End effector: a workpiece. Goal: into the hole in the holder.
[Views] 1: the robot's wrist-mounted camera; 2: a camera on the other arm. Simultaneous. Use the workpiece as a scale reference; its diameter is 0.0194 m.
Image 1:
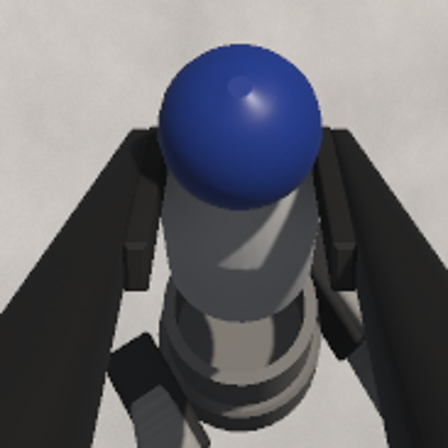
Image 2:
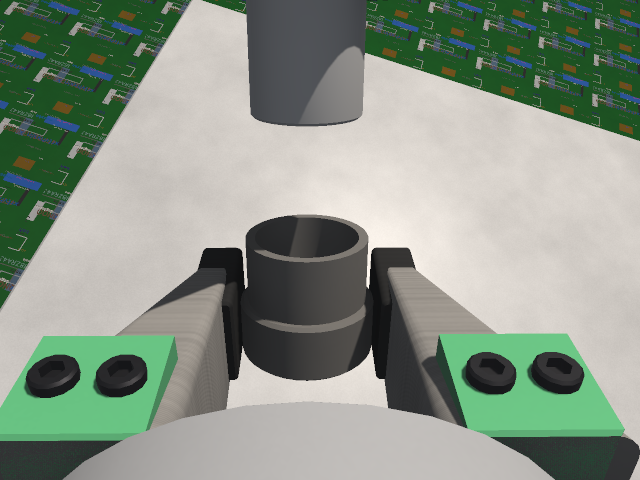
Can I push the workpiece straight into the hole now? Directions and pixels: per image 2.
Yes. It's lined up and straight, so slide it straight in.
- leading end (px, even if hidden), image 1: (240, 250)
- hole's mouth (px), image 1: (239, 304)
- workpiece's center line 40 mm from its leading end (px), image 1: (240, 110)
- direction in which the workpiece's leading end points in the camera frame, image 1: [0.00, 0.59, 0.81]
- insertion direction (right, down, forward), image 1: [0.00, 0.59, 0.81]
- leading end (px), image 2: (306, 115)
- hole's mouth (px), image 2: (306, 236)
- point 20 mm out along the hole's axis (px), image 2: (306, 131)
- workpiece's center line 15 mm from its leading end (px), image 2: (306, 23)
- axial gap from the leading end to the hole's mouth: 22.8 mm
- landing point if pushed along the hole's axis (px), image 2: (306, 236)
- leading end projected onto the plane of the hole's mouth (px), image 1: (239, 304)
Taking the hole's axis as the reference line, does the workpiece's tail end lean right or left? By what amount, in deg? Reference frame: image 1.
0 degrees
